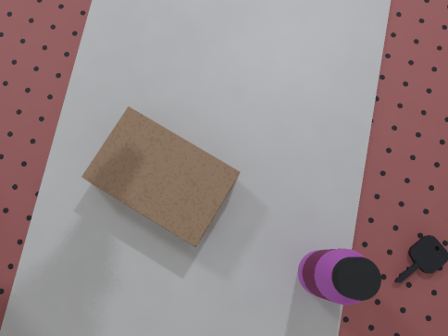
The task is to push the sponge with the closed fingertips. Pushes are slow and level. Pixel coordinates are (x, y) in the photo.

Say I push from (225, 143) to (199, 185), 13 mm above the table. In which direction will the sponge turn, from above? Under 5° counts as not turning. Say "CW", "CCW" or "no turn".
CW
